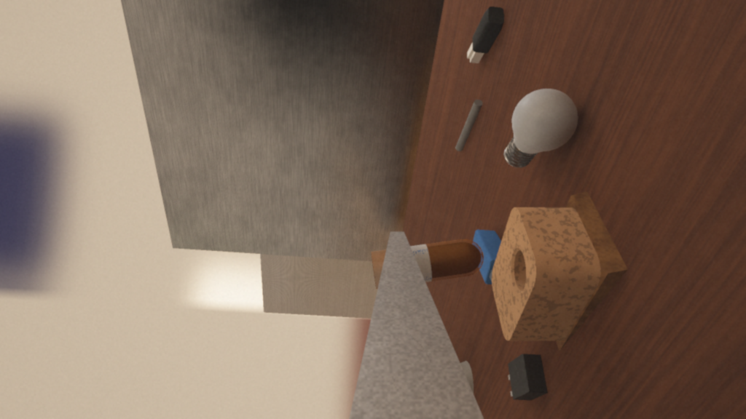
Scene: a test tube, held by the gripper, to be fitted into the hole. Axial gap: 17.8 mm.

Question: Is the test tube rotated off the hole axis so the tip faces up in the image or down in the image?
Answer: Up

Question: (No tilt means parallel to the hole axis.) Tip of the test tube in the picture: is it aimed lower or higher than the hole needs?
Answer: higher

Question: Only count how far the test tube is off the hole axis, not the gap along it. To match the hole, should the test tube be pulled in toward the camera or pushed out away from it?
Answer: Pushed out

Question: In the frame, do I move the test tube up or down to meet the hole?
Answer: down

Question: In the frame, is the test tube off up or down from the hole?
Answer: up
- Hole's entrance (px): (518, 270)
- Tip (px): (482, 255)
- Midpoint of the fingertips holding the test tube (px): (395, 259)
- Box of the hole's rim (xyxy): [511, 250, 525, 291]
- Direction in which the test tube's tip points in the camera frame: [0.99, -0.14, 0.01]
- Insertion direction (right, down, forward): [1.00, 0.00, 0.00]
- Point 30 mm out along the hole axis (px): (443, 270)
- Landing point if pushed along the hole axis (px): (530, 255)
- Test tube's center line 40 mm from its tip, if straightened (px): (374, 254)
